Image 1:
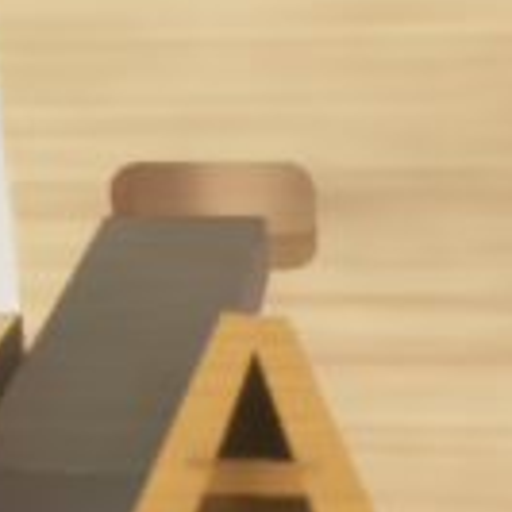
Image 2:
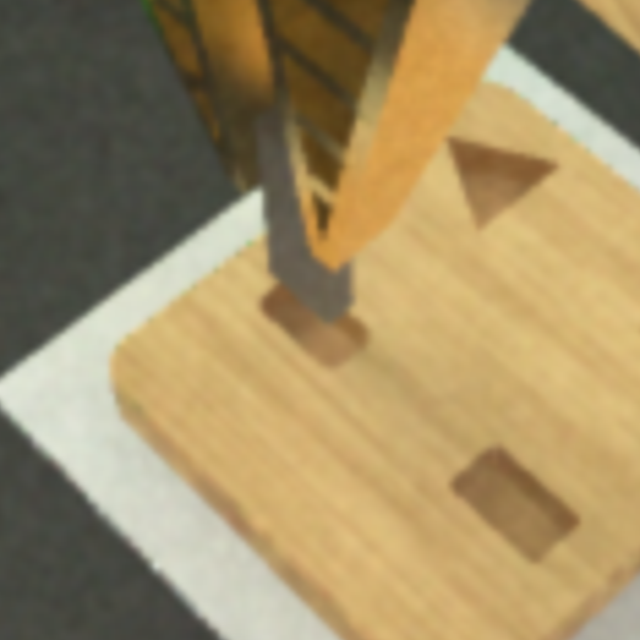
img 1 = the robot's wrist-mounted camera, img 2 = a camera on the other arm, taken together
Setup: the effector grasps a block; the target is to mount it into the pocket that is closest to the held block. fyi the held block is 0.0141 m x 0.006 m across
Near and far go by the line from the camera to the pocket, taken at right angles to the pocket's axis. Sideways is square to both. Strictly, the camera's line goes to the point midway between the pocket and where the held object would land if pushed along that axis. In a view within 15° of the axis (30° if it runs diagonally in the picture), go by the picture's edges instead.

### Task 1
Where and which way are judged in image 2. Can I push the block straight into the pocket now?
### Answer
Yes. It's lined up and straight, so slide it straight in.
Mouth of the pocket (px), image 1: (213, 216)
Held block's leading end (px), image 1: (186, 248)
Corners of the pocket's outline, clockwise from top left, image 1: (107, 162), (313, 161), (319, 270), (116, 270)
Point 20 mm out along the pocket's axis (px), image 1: (174, 317)
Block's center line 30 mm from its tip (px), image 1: (104, 443)
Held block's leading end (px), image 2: (311, 287)
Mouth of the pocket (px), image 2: (314, 319)
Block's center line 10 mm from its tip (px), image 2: (309, 252)
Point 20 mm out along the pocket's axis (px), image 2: (313, 250)
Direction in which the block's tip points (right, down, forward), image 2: [0.02, 0.48, 0.88]
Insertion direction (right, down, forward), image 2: [0.00, 0.48, 0.88]
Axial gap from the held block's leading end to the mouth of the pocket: 8 mm
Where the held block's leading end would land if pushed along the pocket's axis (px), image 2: (311, 314)
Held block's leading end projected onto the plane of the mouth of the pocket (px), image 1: (200, 212)
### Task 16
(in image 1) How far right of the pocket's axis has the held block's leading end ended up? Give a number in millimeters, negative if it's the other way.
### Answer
-1
